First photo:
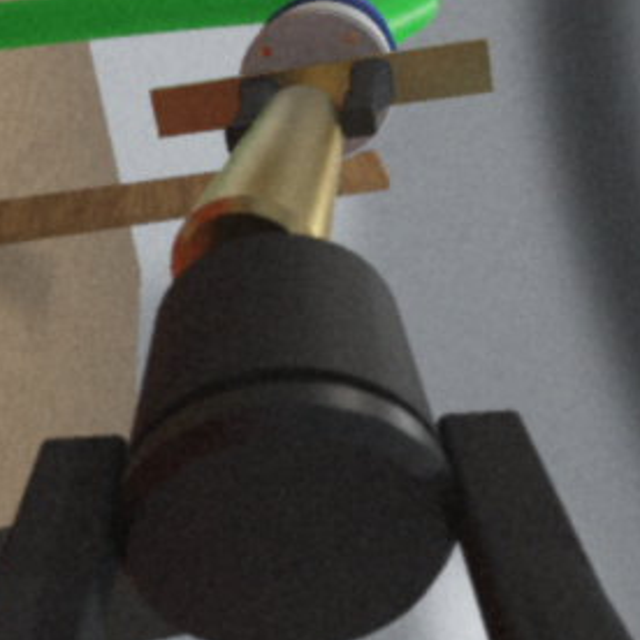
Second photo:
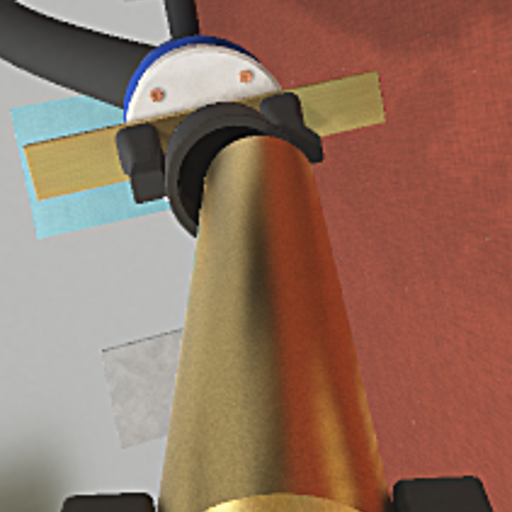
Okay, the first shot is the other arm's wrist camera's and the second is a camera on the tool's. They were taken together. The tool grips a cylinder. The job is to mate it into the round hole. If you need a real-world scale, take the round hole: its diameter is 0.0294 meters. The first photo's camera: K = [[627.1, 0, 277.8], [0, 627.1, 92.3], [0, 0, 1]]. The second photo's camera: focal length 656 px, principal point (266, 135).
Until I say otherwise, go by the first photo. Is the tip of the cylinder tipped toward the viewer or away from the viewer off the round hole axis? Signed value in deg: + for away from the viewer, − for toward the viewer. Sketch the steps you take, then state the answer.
Tip at (244, 276)
50 mm back along its center line: (283, 174)
If it were straight, that would be at (247, 142)
The difference has a component of 30.3 px away from the viewer
At about 3.8 px/mm, that's 30.3 / 3.8 = 8.0 mm
Its tail end leans asin(8.0 / 50) = 9° that way, so its tip points toward the viewer
So: -9
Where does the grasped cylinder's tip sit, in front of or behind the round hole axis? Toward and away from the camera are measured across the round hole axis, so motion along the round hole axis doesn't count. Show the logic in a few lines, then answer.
The first photo: tip at (244, 276), round hole at (277, 336)
The second photo: tip at (260, 184), round hole at (235, 182)
Let g be the gap along the axis, d the offset away from the first photo's camera, and s the offset to the right in the first photo
s ≈ -4.9 mm
In the first photo it looks 9.2 mm out along the axis: 0.67 g - 0.74 d - 0.03 s = 9.2
In the second photo it looks 2.9 mm out along the axis: 0.25 g + 0.95 d - 0.19 s = 2.9
Solving: g = 12.2 mm, d = -1.1 mm
So: In front
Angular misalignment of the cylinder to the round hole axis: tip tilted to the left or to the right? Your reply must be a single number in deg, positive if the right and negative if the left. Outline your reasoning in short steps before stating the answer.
Tip at (244, 276)
50 mm back along its center line: (283, 174)
If it were straight, that would be at (247, 142)
The difference has a component of 35.7 px to the right
At about 4.23 px/mm, that's 35.7 / 4.23 = 8.4 mm
Its tail end leans asin(8.4 / 50) = 10° that way, so its tip points to the left
So: -10
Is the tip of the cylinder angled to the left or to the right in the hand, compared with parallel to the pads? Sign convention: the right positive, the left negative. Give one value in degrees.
0
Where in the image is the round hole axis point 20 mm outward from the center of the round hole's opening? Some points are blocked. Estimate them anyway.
(273, 253)
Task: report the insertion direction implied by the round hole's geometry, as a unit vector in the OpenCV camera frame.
[0.04, 0.35, -0.93]
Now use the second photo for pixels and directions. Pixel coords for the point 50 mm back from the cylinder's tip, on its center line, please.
(265, 311)
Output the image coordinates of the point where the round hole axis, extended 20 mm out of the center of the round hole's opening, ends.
(245, 203)
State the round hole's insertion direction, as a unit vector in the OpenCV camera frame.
[-0.16, -0.16, 0.97]
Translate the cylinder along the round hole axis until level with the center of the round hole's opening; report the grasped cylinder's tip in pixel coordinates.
(253, 173)
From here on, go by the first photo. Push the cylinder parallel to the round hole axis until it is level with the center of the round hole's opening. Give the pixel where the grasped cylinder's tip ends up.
(243, 330)
